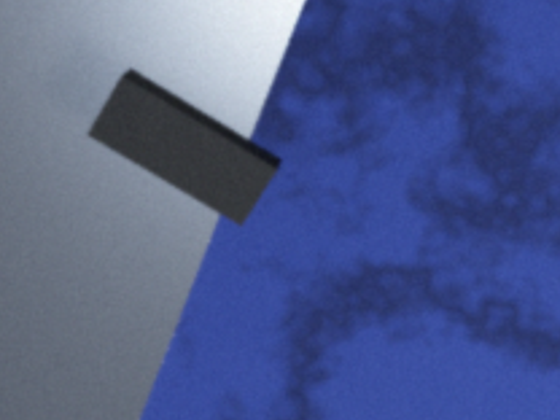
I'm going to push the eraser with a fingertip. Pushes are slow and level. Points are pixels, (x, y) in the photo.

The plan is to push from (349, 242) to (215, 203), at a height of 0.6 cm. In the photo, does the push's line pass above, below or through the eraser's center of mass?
Below it

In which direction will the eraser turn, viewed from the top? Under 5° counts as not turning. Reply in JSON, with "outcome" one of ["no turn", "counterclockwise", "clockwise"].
{"outcome": "clockwise"}
